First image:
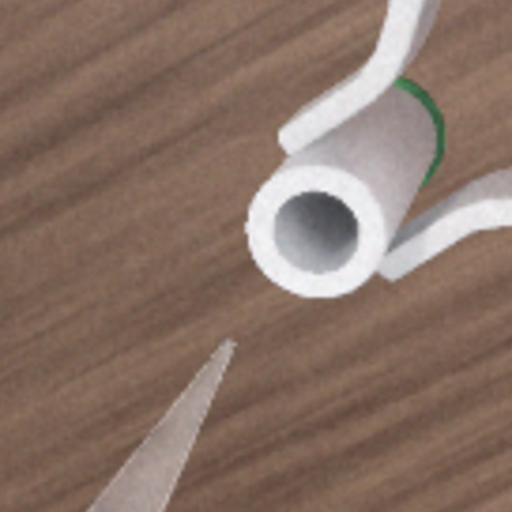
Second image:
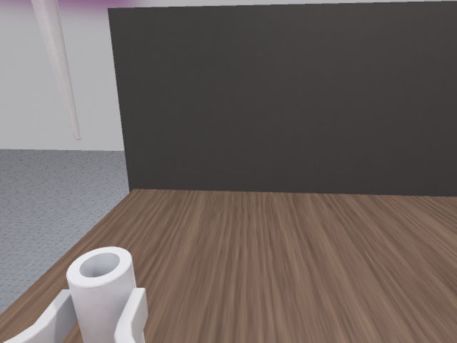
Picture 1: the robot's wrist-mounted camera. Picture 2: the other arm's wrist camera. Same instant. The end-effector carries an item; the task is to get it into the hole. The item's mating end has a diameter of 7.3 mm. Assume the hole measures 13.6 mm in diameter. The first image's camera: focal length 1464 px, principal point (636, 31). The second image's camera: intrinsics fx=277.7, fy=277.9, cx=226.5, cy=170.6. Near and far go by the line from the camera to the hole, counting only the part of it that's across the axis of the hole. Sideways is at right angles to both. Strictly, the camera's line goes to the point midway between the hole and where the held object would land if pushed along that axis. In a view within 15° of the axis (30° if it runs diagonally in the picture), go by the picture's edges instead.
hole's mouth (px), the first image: (316, 232)
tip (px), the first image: (228, 345)
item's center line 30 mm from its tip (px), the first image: (158, 461)
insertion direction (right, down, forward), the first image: [0.02, -0.21, 0.98]
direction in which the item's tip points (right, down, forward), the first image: [-0.03, -0.19, 0.98]
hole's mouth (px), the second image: (100, 264)
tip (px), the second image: (78, 139)
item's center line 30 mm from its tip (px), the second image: (50, 26)
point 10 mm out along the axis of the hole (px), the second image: (95, 240)
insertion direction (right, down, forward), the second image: [0.01, 0.94, 0.35]
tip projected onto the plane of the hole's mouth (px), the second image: (103, 266)
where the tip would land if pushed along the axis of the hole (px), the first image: (315, 219)

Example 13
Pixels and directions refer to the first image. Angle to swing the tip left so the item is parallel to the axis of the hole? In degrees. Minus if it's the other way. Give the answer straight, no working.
-3

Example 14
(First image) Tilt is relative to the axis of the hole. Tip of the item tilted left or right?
Left

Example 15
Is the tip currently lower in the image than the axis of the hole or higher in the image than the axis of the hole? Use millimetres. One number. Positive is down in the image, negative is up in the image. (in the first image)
-2

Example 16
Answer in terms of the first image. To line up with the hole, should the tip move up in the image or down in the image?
down

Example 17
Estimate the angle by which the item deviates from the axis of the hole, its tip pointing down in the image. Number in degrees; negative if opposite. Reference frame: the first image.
+1
